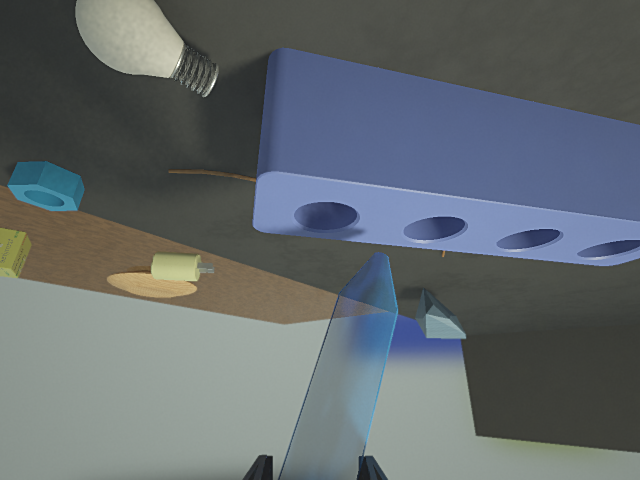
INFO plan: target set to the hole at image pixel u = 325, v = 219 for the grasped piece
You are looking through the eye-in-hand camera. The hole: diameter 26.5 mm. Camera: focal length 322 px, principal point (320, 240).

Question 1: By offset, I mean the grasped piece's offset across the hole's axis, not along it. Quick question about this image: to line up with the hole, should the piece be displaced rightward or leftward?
It should be displaced leftward.
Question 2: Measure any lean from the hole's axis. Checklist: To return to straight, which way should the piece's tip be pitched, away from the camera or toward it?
The tip should be pitched 6° toward the camera.
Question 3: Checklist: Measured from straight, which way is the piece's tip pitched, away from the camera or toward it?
The tip is pitched 6° away from the camera.
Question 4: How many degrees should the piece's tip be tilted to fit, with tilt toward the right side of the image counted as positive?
-18°
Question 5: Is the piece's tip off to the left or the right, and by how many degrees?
The right, 18°
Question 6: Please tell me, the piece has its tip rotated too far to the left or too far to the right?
Too far to the right.
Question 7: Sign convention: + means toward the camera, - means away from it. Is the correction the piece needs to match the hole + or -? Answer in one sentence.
The correction is +.
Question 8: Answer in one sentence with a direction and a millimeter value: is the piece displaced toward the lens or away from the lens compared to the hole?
It is displaced 9.9 mm away from the lens.
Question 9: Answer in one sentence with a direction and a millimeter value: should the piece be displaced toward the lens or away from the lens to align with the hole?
It should be displaced 9.9 mm toward the lens.
